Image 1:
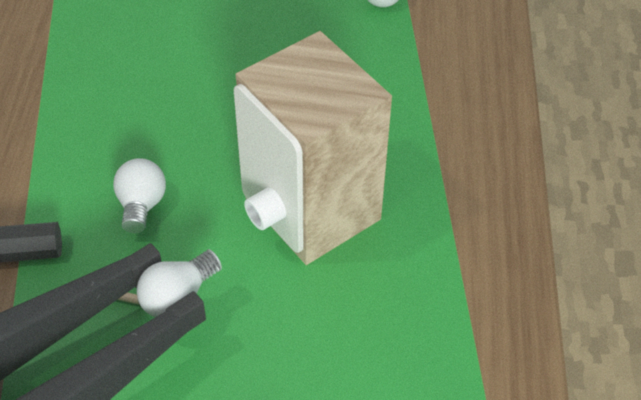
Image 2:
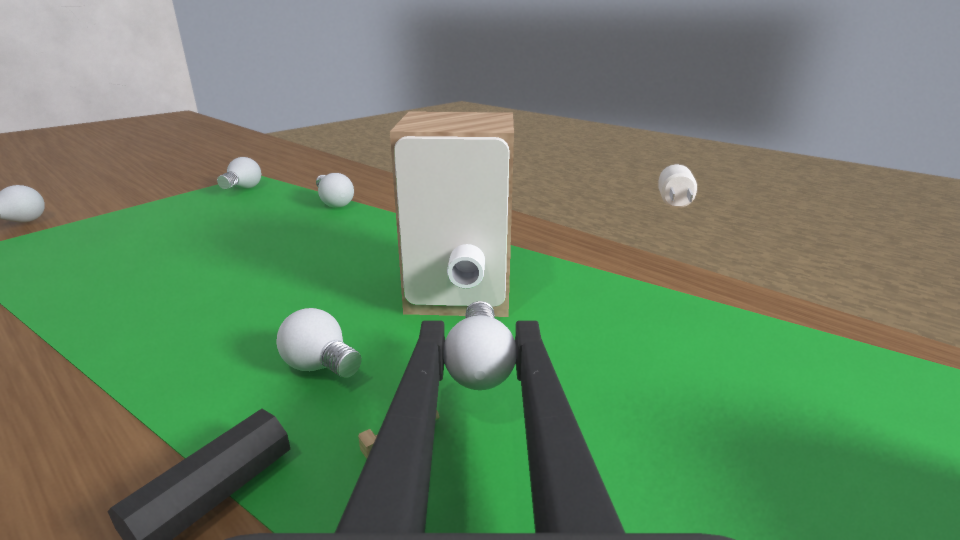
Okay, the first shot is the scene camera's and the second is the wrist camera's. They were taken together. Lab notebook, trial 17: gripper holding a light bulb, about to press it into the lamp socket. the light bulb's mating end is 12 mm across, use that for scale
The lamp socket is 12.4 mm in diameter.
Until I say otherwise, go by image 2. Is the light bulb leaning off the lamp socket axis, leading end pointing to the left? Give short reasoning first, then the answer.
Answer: Leading end at (480, 313)
30 mm back along its center line: (480, 356)
If it were straight, that would be at (476, 356)
The difference has a component of 3.8 px to the right
At about 2.81 px/mm, that's 3.8 / 2.81 = 1.4 mm
Its rear end leans asin(1.4 / 30) = 3° that way, so its leading end points to the left
Final answer: yes
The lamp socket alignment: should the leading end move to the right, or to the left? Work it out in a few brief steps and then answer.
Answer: Leading end at (480, 313), lamp socket at (465, 272)
Gap along the axis ≈ 27.9 mm
Pushed straight in, it lands at (482, 281)
Its miss has a component of 18.2 px to the right
Scale that way ≈ 2.21 px/mm
Offset = 18.2 / 2.21 = 8.2 mm
Final answer: left
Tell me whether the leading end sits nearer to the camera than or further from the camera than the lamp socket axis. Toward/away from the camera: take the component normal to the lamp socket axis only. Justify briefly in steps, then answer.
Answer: Image 2: leading end at (480, 313), lamp socket at (465, 272)
Image 1: leading end at (214, 259), lamp socket at (253, 215)
Let g be the gap along the axis, d the offset away from image 2's camera, and s the offset to the right in image 2
s ≈ 8.2 mm
In image 2 it looks 15.3 mm out along the axis: 0.46 g + 0.89 d - 0.03 s = 15.3
In image 1 it looks 26.2 mm out along the axis: 0.95 g + 0.28 d - 0.14 s = 26.2
Solving: g = 27.9 mm, d = 3.1 mm
Final answer: further
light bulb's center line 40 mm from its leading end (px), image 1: (143, 305)
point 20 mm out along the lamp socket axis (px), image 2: (462, 294)
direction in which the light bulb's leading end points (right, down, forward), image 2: [0.00, -0.45, 0.90]
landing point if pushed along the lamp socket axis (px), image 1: (263, 230)
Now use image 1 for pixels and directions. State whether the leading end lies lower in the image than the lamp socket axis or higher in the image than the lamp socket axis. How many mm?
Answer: lower, 8.8 mm
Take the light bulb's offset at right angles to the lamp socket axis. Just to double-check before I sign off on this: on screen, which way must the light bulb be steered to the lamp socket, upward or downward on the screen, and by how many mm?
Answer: Upward, 8.8 mm
